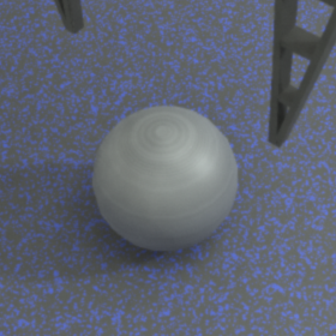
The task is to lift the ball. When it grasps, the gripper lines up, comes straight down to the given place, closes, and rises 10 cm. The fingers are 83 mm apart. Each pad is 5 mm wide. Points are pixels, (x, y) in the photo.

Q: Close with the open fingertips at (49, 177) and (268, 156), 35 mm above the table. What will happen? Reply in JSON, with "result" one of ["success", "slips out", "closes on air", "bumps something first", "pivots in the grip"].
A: {"result": "success"}
